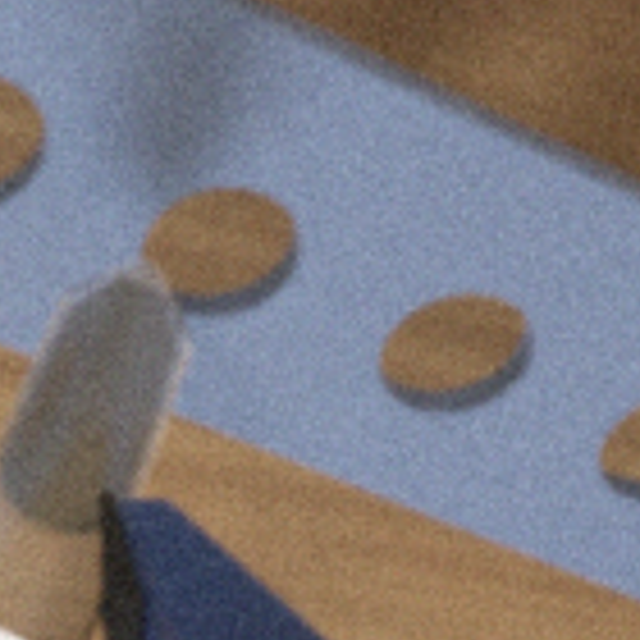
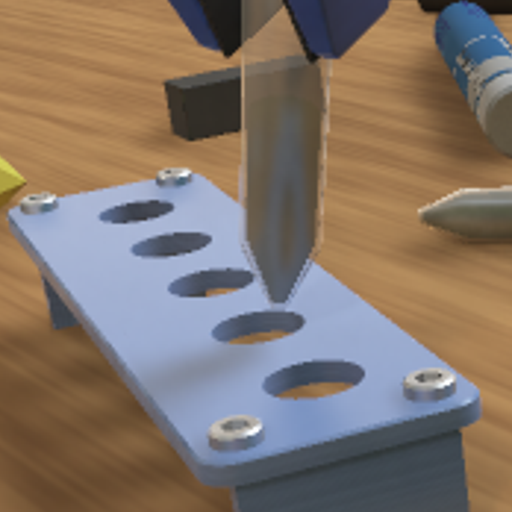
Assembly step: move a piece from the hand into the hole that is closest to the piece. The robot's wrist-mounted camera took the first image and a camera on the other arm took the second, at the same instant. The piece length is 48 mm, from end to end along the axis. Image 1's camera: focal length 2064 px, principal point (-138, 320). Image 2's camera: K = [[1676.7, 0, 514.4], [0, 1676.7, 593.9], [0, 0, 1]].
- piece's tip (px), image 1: (145, 273)
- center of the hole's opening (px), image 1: (220, 253)
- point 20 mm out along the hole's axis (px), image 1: (263, 421)
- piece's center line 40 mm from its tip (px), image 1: (12, 607)
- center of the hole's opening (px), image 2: (258, 326)
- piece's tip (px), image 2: (278, 303)
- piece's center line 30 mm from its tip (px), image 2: (285, 90)
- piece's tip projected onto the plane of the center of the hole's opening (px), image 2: (284, 338)
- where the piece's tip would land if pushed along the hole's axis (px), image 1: (138, 236)

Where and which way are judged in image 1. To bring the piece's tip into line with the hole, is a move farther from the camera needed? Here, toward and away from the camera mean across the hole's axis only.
yes

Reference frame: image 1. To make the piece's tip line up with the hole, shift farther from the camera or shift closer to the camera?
farther

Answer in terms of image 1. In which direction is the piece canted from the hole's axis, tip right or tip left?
right

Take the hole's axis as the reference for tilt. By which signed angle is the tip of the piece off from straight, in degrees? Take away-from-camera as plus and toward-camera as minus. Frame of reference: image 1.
+10°

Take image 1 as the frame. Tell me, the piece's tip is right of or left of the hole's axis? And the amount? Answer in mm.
left, 5.9 mm

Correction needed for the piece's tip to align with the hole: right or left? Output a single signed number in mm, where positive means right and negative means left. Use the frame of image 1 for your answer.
+5.9

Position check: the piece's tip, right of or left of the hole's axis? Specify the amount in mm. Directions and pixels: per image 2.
right, 3.1 mm
